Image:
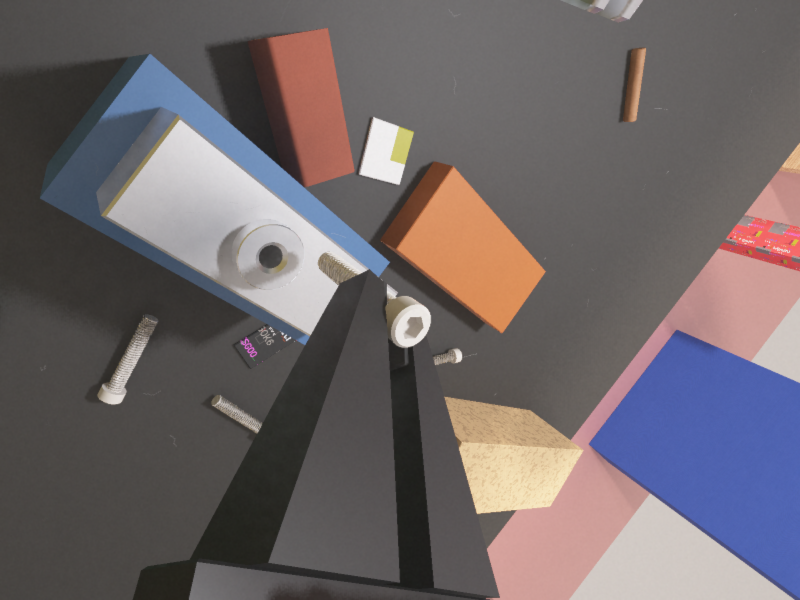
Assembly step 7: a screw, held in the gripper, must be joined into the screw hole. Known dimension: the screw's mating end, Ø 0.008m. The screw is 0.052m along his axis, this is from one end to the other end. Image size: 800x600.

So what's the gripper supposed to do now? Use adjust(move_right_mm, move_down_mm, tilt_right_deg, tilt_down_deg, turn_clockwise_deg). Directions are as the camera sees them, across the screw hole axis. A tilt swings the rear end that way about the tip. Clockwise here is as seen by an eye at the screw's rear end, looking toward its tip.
adjust(-15.3, -0.5, 0, 0, 0)
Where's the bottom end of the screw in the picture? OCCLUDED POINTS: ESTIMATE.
(327, 261)
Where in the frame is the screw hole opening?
(272, 258)
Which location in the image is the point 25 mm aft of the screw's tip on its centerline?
(362, 288)
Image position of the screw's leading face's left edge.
(317, 264)
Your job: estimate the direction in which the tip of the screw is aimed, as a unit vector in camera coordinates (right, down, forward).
[-0.54, -0.41, 0.74]
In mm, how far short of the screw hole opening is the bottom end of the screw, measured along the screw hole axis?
12.3 mm
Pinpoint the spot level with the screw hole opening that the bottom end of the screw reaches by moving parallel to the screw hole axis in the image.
(313, 251)
